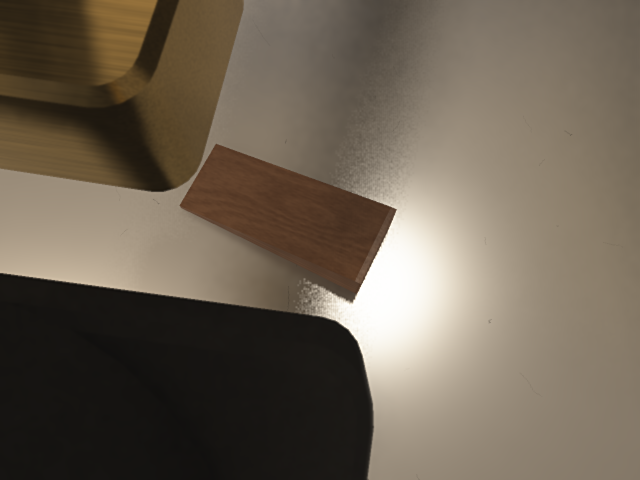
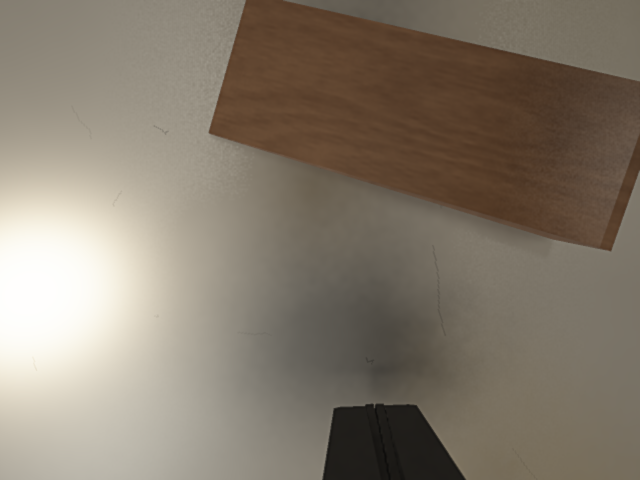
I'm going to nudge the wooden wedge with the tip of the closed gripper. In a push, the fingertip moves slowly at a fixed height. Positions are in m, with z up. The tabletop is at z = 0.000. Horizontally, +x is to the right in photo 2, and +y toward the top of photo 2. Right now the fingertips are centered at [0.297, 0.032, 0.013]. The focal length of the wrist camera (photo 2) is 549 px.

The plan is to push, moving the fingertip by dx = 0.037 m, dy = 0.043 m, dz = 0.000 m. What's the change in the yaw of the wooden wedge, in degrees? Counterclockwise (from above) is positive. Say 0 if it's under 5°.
22
